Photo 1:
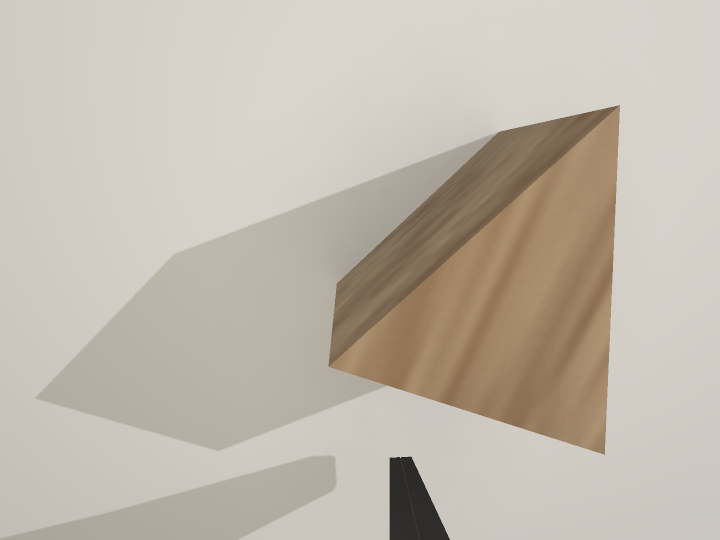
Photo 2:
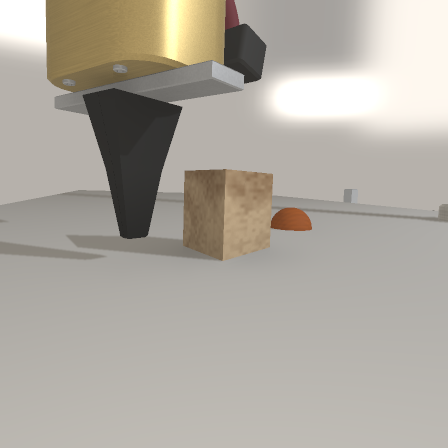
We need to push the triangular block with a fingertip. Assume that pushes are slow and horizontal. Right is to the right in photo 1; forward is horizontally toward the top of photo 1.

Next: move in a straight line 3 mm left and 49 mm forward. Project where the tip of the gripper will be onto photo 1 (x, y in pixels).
[393, 280]

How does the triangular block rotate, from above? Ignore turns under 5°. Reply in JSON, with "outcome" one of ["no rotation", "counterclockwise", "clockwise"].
{"outcome": "clockwise"}
